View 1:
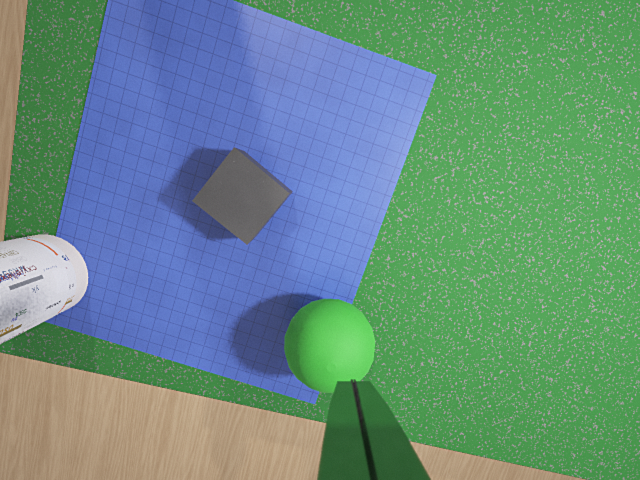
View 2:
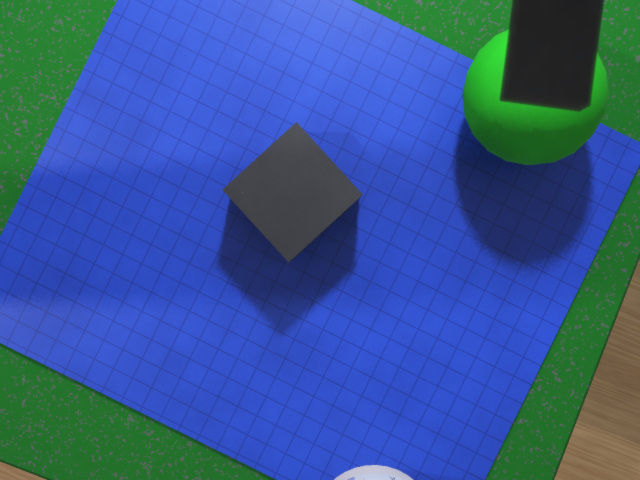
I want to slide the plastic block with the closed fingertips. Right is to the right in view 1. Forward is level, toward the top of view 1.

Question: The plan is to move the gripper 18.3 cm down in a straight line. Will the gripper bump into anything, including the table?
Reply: No
